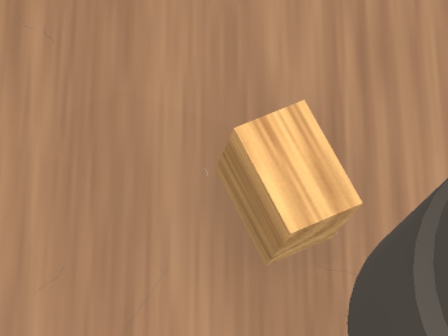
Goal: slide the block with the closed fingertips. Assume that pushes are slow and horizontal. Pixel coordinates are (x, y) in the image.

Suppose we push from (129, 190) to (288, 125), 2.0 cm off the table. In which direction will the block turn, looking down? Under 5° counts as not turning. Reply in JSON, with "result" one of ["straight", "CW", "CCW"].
{"result": "CW"}
